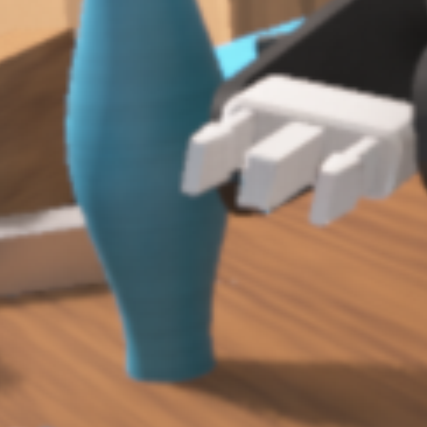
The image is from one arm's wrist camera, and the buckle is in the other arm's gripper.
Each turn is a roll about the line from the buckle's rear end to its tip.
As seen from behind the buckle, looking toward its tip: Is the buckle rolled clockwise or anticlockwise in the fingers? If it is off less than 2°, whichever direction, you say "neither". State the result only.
Anticlockwise

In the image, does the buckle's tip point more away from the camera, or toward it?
Toward

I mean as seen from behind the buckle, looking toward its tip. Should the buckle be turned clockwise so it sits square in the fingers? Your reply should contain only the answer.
Yes

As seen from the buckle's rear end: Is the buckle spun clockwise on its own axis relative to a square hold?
No
